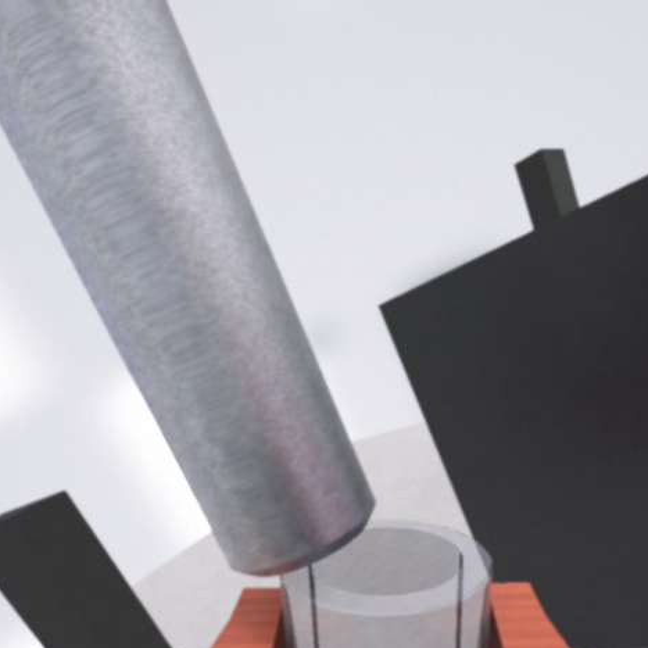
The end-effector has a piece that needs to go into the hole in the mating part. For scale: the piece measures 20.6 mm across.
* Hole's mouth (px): (385, 556)
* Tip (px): (309, 543)
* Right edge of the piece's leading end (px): (367, 520)
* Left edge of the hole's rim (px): (308, 560)
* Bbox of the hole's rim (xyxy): [308, 527, 463, 595]
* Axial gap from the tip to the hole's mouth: 3.2 mm
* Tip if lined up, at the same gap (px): (385, 535)
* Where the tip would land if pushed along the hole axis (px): (311, 565)

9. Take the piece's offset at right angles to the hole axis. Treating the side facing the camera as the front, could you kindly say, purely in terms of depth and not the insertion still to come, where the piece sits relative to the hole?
In front of it

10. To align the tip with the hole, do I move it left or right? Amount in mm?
10.2 mm right

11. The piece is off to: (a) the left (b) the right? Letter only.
a

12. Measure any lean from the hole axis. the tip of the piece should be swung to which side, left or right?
left

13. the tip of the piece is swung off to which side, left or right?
right

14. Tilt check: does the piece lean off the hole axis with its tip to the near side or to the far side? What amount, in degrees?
5° to the near side

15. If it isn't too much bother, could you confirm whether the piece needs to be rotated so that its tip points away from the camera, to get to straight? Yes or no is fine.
Yes
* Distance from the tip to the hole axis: 10.3 mm
